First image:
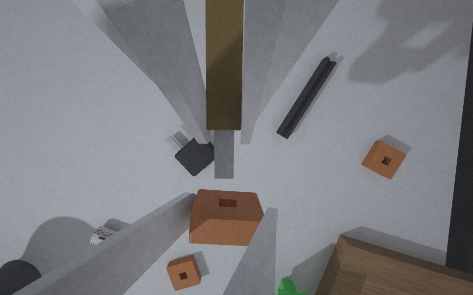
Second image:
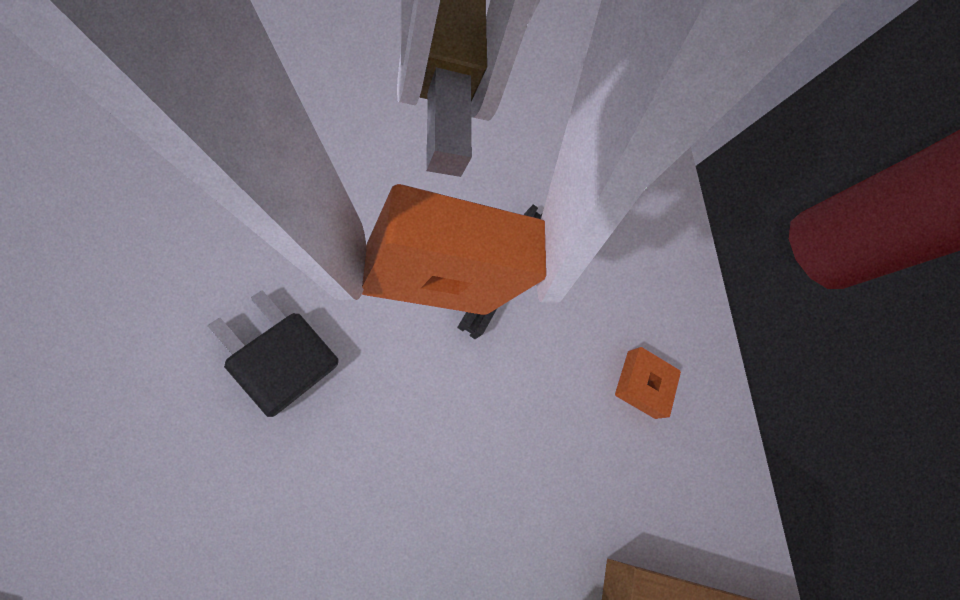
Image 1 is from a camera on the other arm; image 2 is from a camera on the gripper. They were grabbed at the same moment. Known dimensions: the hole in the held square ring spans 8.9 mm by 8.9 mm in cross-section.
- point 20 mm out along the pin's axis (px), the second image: (448, 247)
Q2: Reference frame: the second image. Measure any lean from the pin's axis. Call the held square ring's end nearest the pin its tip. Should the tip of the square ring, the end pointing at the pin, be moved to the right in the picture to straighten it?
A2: No
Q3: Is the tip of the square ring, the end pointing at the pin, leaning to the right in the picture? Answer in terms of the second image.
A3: Yes
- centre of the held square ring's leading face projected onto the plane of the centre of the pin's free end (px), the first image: (228, 173)
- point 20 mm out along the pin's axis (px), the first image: (224, 216)
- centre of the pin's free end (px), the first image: (224, 175)
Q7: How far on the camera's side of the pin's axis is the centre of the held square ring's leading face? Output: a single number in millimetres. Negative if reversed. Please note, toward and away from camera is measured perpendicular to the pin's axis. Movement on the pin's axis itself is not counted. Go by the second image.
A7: -4.7
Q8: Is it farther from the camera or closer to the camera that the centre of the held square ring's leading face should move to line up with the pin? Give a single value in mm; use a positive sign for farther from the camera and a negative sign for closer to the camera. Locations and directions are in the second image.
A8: -4.7
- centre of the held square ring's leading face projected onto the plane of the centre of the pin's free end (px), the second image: (450, 175)
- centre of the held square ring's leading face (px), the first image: (228, 202)
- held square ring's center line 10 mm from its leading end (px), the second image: (446, 277)
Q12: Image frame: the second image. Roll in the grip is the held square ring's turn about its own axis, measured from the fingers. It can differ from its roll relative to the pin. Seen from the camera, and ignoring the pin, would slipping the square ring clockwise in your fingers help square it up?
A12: No
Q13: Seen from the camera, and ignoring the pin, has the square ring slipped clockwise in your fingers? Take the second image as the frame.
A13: Yes
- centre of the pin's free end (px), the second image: (448, 164)
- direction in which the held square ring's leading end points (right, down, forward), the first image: [0.09, -0.98, -0.18]
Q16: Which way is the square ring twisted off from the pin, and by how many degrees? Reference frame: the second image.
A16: Clockwise, 4°
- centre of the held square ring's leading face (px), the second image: (449, 235)
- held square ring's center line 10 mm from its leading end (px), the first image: (226, 221)
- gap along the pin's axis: 15.1 mm
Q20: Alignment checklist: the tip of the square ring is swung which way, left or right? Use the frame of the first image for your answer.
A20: right
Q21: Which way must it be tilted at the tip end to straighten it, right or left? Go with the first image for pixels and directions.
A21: left
